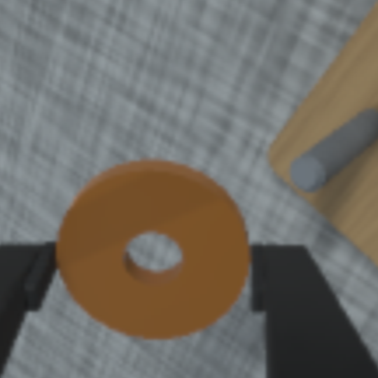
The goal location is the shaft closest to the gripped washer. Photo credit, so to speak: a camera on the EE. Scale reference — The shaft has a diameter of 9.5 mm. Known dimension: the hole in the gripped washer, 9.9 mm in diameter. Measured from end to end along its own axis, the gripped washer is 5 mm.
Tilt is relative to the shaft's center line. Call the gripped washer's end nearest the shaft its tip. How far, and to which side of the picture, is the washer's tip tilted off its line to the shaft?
28° to the left

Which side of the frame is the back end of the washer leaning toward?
Right

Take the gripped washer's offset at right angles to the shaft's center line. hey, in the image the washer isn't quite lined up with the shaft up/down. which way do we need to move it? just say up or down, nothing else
down
